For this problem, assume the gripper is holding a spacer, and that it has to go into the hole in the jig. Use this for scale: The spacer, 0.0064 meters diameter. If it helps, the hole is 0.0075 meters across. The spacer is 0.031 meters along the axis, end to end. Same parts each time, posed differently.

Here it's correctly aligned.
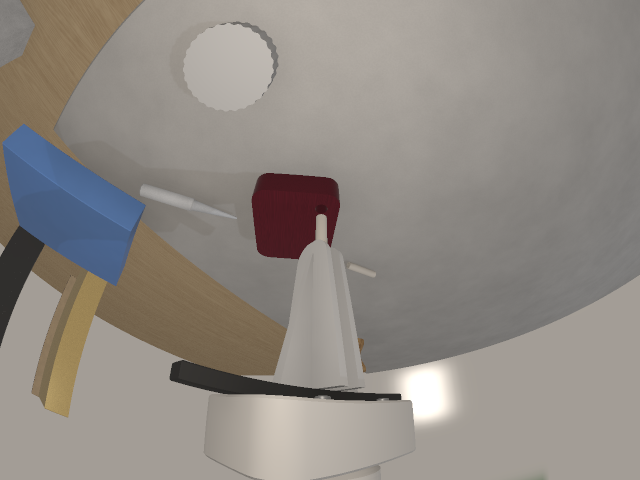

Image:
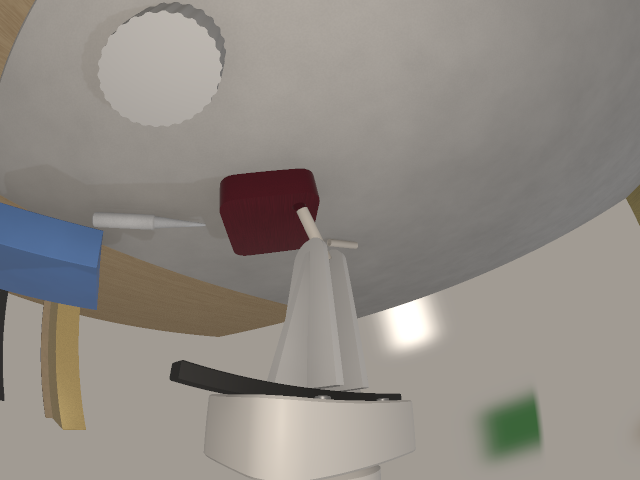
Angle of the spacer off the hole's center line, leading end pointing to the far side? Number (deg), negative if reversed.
-19
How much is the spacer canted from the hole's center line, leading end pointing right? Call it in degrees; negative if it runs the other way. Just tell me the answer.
-14
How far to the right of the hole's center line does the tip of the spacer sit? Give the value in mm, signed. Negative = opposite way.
1.1
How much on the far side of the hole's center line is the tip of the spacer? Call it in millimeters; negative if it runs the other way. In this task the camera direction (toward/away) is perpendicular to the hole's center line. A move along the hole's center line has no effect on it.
1.3

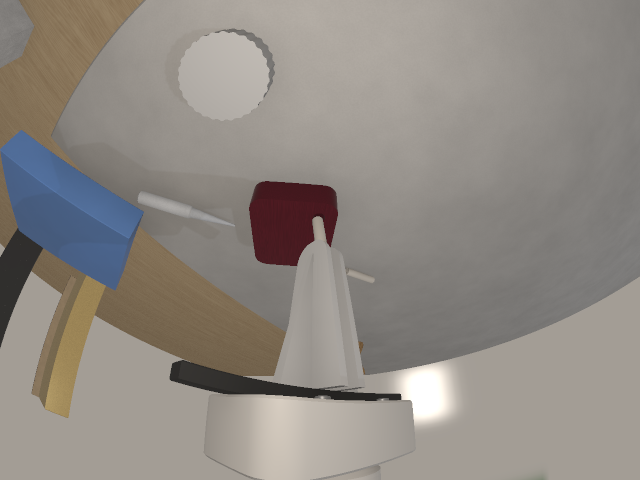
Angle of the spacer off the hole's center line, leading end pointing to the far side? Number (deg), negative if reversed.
6
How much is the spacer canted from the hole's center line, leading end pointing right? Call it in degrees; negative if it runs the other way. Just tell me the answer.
-6
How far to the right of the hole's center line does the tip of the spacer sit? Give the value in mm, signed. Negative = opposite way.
-0.9
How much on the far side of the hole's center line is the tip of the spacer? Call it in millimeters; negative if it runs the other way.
-1.0
